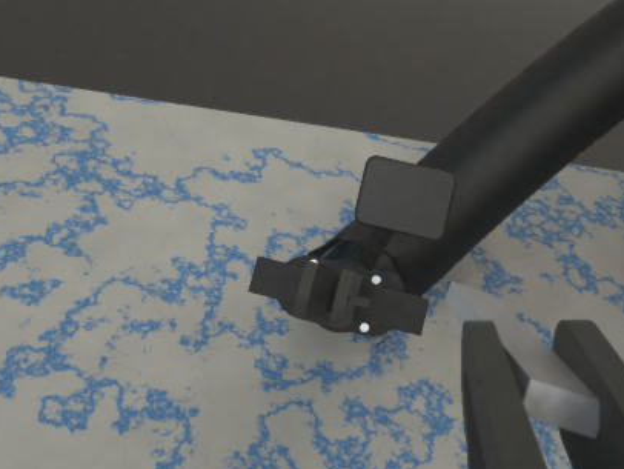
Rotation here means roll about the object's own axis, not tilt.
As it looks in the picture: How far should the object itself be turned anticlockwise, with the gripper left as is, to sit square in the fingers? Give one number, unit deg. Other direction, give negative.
18.6

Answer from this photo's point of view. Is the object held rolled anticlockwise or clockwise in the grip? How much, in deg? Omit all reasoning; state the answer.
18.6° clockwise
